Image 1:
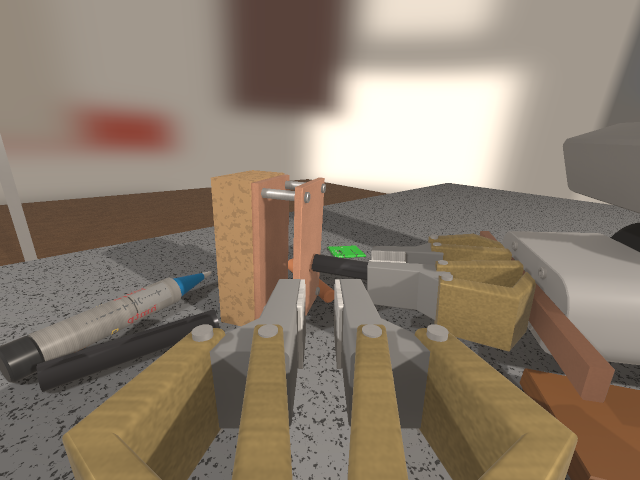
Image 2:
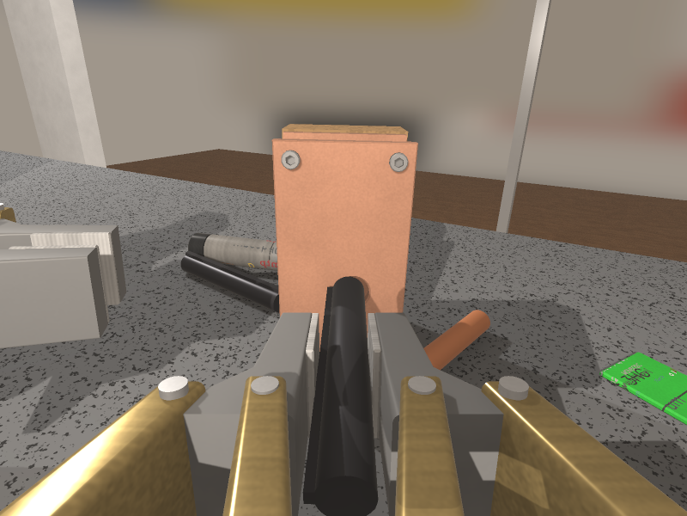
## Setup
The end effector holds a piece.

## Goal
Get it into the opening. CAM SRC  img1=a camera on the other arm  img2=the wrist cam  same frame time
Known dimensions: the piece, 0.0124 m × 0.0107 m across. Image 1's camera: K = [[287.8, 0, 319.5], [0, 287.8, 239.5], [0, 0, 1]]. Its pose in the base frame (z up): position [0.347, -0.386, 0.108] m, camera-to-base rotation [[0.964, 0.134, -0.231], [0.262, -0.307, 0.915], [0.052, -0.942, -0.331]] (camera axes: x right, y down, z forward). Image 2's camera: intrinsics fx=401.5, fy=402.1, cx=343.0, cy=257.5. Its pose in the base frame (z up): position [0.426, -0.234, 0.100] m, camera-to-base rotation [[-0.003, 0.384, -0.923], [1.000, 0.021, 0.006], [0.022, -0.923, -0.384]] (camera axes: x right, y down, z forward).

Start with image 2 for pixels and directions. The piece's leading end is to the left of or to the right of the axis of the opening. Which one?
left
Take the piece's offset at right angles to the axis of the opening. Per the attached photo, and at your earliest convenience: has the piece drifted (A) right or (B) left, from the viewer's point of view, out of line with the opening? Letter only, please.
B
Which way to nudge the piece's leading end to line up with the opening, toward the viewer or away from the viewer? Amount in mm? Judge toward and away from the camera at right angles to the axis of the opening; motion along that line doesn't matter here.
away, 1 mm
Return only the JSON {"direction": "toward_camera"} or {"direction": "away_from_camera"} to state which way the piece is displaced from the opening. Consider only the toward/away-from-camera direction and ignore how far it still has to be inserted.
{"direction": "toward_camera"}
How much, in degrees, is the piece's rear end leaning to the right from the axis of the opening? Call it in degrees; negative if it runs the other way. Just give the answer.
-0.8
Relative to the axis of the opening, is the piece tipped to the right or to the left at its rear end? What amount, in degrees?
left, 0.8°
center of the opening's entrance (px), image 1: (313, 263)
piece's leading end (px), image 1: (314, 262)
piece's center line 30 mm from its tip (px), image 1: (364, 270)
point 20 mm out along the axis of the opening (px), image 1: (345, 268)
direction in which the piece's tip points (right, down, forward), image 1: [-0.96, -0.14, 0.24]
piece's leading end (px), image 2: (348, 290)
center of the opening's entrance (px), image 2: (352, 292)
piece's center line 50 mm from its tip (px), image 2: (347, 394)
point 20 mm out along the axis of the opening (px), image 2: (353, 324)
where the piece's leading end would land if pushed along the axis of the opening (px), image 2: (348, 288)
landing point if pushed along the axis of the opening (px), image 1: (312, 262)
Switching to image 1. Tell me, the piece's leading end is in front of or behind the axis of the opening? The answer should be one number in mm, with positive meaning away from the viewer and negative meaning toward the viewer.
-2
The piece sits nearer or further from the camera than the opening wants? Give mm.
Nearer, 2 mm.
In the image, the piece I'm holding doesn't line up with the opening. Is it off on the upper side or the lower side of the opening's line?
upper
